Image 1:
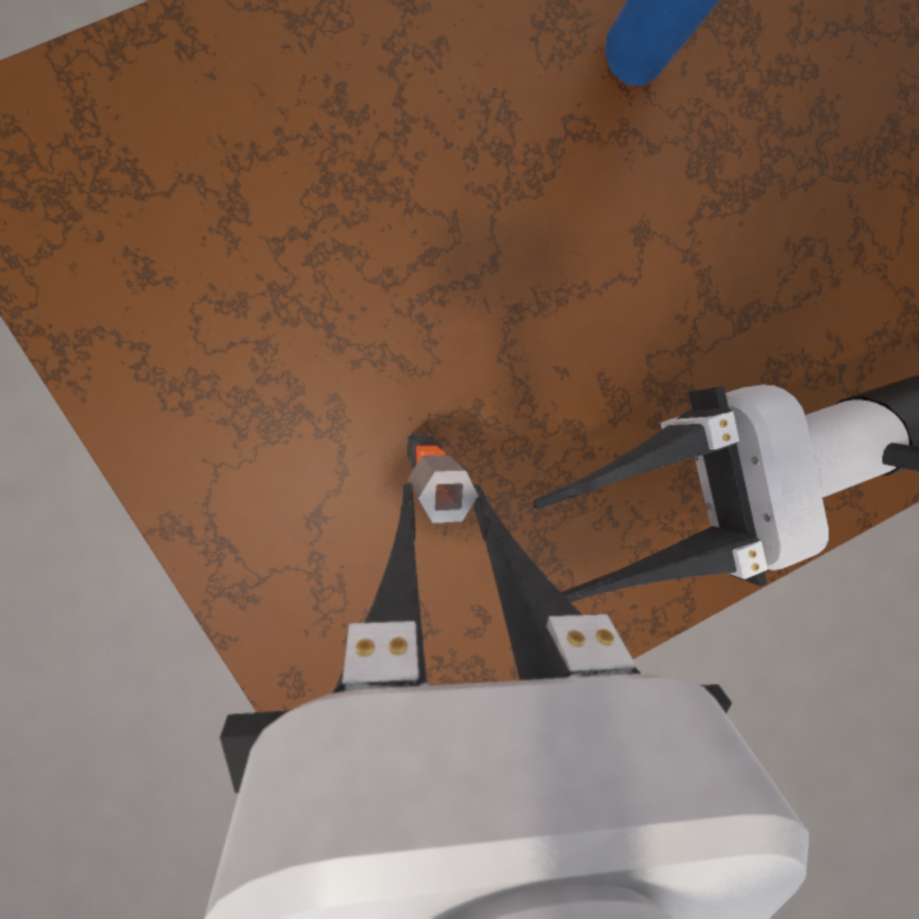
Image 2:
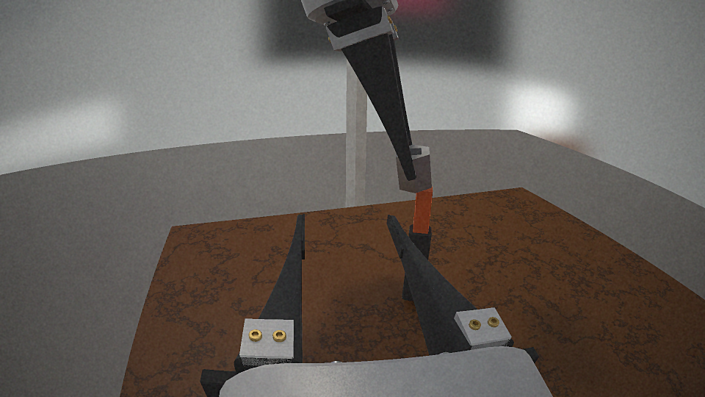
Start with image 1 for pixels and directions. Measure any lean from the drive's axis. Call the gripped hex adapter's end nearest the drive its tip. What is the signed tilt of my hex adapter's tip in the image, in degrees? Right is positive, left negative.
-8°
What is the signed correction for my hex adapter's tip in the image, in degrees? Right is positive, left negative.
8°
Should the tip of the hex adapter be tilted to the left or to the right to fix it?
The tip should be tilted to the right.
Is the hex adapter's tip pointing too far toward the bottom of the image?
No
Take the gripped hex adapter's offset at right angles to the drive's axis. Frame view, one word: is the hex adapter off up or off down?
down
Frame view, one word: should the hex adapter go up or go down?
up
